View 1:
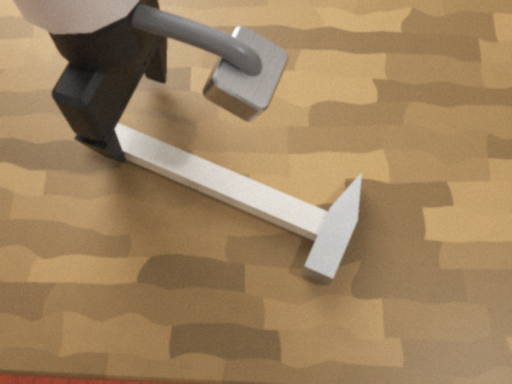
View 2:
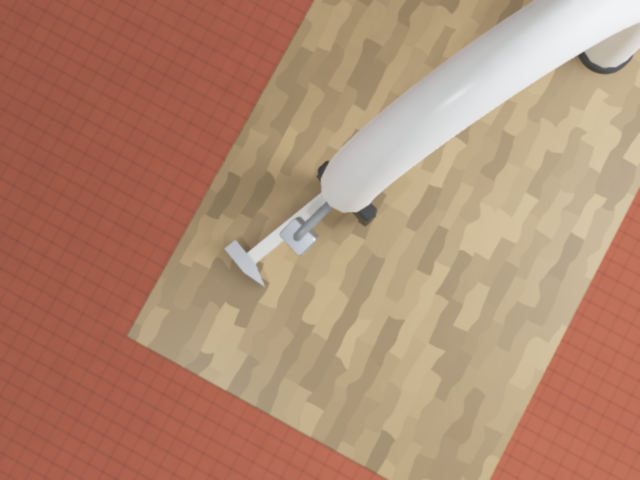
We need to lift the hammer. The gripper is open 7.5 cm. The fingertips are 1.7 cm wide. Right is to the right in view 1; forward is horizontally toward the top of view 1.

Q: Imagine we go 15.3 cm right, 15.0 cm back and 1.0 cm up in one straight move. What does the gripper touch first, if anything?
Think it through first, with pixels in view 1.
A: Path of the gripper's tip: (136, 118) to (336, 298)
Height above the table: 0.7 cm to 1.8 cm
After 15.1 cm, a finger hits the hammer at (277, 190).
Answer: The hammer
